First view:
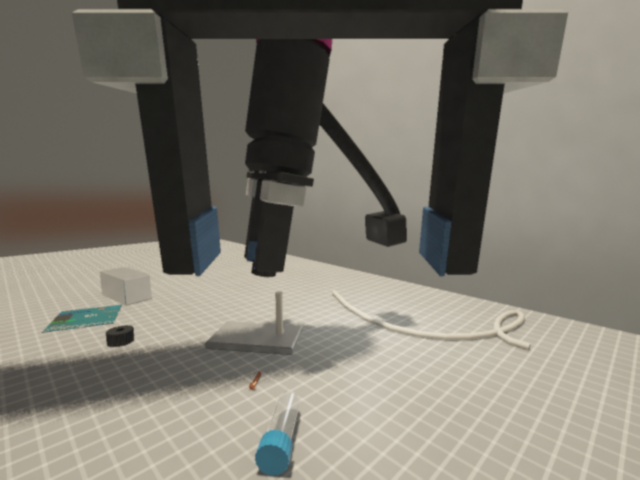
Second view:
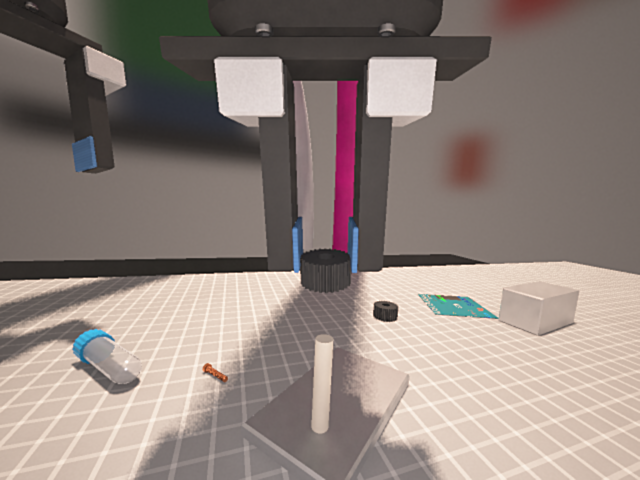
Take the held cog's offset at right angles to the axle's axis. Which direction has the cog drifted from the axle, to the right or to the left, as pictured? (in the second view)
It has drifted to the left.
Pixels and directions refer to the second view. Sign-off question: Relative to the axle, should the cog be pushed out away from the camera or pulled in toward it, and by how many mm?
In toward the camera, 13.6 mm
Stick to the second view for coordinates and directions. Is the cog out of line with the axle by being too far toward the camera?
No
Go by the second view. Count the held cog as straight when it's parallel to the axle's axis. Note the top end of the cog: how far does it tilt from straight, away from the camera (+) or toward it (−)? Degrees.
-9°
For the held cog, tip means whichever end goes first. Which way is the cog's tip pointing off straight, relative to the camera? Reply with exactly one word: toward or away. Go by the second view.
away
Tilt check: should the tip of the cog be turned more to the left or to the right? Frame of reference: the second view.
left
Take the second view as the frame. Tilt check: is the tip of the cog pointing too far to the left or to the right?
right
